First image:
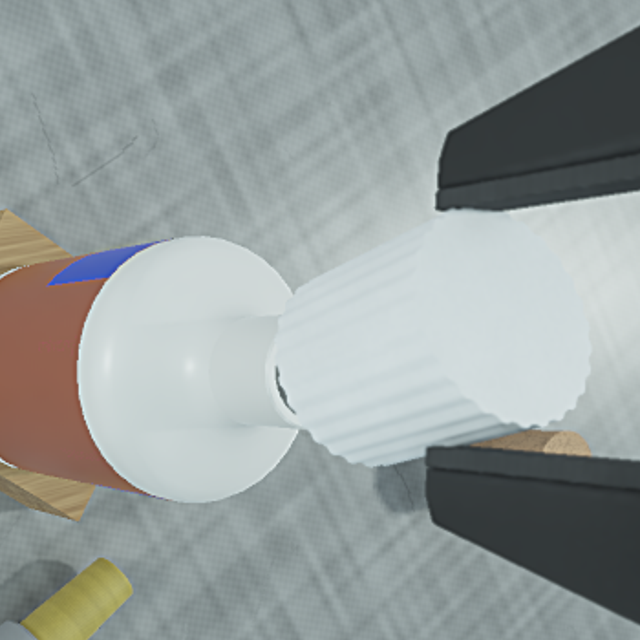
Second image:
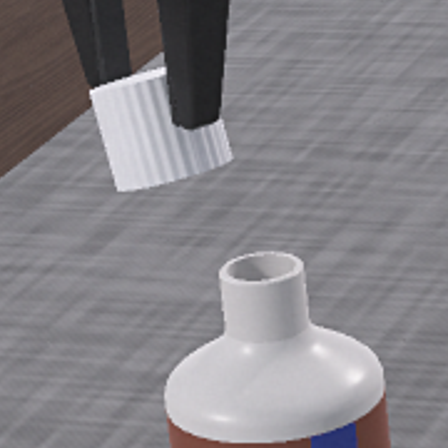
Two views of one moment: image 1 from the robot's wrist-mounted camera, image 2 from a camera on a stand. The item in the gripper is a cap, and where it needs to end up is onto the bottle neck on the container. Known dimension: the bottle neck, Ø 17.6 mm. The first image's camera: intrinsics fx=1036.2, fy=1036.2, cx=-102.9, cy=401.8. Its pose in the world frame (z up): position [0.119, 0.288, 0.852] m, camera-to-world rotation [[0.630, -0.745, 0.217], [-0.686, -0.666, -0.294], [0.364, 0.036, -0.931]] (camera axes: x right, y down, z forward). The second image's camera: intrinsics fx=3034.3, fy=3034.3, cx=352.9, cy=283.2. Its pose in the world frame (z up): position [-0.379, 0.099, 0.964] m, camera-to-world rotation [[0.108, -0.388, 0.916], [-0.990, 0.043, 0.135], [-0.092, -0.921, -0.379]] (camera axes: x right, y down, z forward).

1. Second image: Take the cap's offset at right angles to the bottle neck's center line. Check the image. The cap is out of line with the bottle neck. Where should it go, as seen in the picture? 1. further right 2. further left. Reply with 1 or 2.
1
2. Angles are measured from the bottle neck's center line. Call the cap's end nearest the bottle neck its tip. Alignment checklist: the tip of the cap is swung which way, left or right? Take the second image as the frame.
right
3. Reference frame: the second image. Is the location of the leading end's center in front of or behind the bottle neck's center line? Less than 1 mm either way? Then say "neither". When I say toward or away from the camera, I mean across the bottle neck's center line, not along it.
in front
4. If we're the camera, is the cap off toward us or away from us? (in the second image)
toward us
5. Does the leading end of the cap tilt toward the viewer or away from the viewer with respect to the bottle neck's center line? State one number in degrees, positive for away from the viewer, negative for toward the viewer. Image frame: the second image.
-14
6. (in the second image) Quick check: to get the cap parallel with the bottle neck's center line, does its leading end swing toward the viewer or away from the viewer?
away
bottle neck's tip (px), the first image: (313,371)
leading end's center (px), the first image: (356,369)
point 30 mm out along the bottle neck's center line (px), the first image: (493,373)
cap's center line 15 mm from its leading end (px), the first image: (459,330)
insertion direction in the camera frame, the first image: [-0.36, -0.04, 0.93]
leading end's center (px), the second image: (175,174)
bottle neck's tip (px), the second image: (261,267)
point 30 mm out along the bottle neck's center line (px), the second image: (245,131)
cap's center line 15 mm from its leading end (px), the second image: (154,102)
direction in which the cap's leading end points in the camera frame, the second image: [0.26, 0.95, 0.15]
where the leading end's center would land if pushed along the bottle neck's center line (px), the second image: (189,291)
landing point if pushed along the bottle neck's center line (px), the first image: (218,367)
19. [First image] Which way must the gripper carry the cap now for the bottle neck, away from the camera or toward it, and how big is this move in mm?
Away from the camera, 17.5 mm.
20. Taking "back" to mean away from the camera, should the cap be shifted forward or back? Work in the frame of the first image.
back
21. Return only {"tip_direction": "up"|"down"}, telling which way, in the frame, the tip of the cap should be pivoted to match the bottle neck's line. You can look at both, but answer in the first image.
{"tip_direction": "up"}
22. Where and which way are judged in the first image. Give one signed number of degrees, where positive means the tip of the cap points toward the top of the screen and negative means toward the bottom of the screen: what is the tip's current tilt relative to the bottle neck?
-16
